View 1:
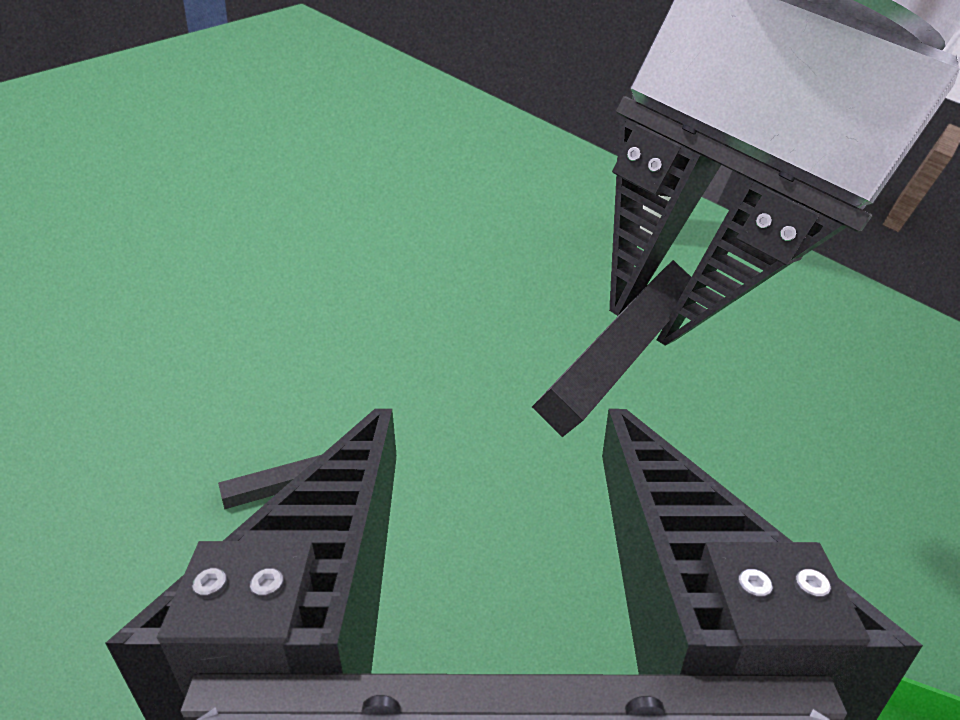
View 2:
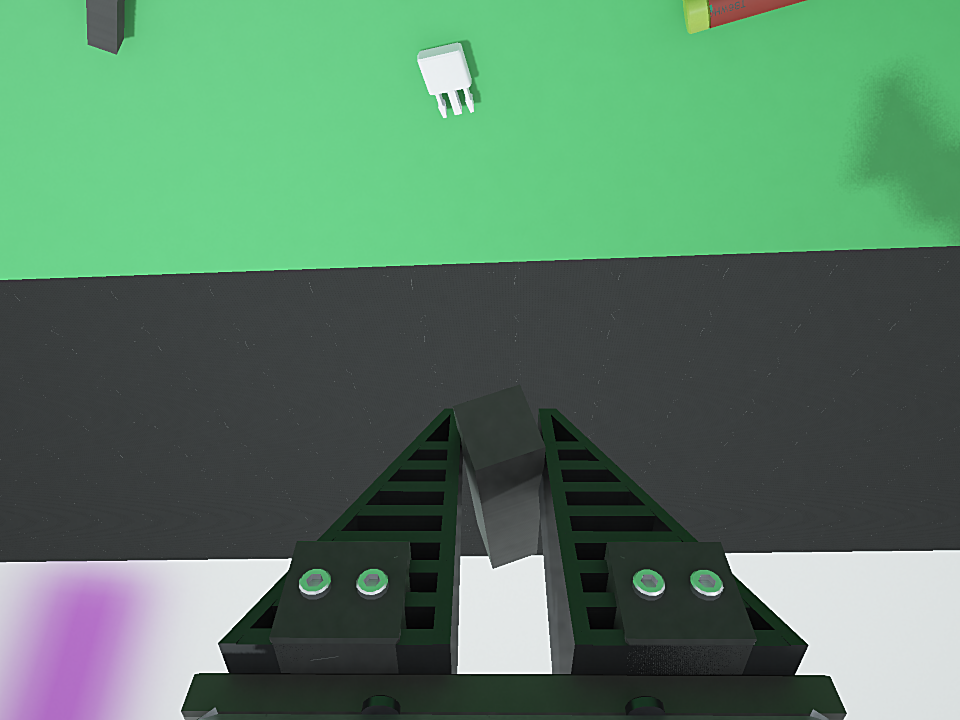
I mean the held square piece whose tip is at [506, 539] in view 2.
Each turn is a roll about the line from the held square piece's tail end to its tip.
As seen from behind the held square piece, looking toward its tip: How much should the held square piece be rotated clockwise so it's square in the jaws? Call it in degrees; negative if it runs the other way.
19
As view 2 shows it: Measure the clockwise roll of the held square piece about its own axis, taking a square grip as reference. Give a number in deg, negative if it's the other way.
-19
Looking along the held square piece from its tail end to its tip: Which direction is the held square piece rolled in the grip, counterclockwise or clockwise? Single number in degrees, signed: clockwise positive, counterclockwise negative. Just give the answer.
-19
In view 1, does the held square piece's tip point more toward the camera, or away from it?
toward
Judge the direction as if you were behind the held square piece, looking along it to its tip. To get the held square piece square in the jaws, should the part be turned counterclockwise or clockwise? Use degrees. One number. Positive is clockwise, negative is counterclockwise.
19
